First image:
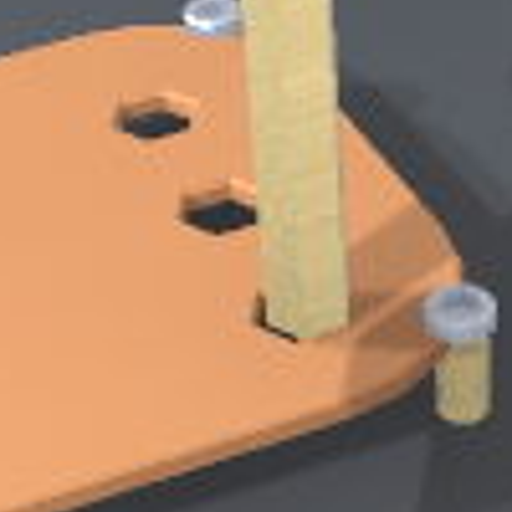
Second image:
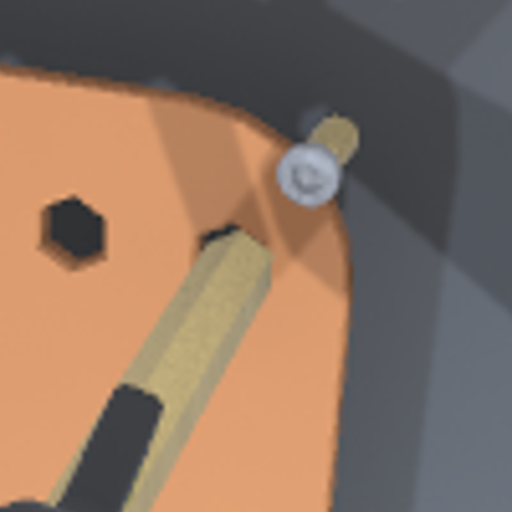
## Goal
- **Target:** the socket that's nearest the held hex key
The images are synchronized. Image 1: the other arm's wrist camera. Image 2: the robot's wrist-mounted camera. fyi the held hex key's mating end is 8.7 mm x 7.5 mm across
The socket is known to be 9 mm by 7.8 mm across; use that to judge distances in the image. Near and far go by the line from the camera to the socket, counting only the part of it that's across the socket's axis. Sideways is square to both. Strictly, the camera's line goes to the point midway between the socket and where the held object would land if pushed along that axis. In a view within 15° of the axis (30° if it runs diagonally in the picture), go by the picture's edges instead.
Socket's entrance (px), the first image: [299, 308]
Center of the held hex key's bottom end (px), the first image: [309, 314]
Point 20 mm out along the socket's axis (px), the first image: [287, 136]
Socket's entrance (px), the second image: [228, 262]
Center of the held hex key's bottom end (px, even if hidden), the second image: [240, 263]
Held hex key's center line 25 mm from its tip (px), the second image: [174, 374]
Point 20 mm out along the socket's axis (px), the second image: [168, 344]
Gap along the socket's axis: 0.3 mm
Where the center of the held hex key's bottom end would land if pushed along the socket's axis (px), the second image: [241, 262]
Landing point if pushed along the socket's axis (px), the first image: [309, 316]
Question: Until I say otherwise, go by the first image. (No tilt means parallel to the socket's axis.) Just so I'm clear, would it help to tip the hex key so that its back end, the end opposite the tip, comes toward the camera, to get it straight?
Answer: No
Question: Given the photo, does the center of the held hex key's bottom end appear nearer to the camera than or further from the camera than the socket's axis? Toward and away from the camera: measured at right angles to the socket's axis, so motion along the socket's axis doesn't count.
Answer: Nearer
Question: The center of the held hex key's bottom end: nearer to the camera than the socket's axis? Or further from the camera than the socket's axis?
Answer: Nearer
